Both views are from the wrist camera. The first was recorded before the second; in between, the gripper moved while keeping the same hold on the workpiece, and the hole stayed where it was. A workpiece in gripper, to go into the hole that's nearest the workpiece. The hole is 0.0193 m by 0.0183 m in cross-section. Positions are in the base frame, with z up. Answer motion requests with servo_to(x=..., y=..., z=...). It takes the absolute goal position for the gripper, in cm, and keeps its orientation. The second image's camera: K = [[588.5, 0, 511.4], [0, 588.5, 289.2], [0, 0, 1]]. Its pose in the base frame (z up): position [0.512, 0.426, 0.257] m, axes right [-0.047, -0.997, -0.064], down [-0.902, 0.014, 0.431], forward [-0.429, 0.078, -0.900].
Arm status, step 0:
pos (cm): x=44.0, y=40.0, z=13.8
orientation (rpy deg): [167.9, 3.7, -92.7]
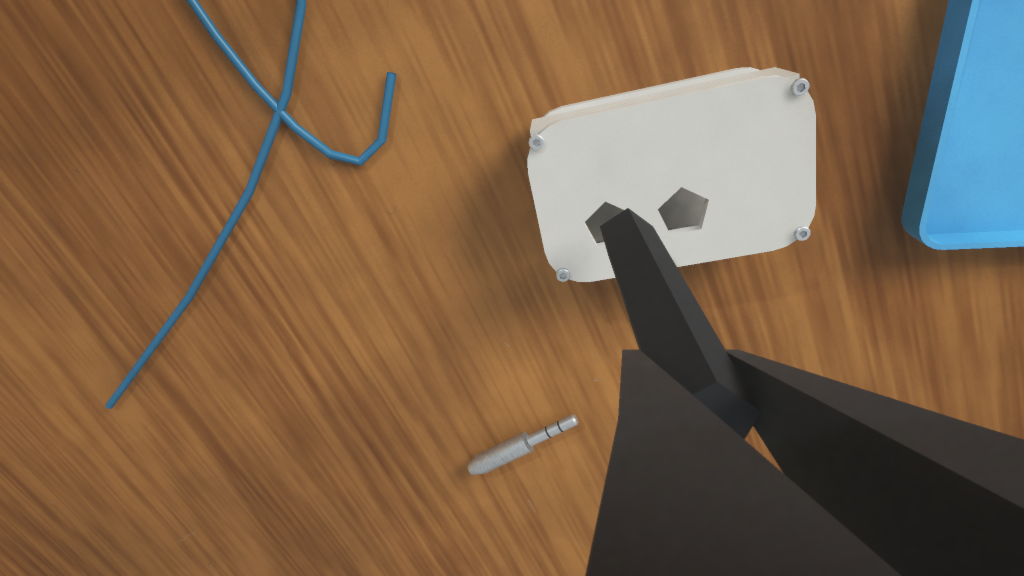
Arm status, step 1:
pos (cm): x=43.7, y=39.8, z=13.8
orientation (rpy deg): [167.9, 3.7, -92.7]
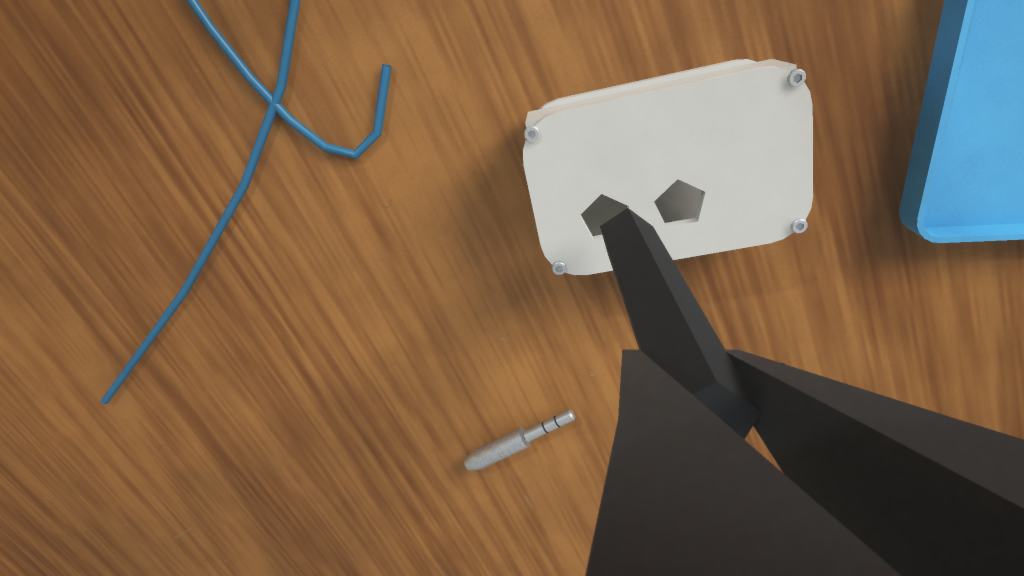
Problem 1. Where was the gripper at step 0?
x=44.0, y=40.0, z=13.8
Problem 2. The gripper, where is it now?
x=43.7, y=39.8, z=13.8
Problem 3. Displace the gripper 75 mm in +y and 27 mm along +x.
servo_to(x=46.4, y=47.3, z=13.8)
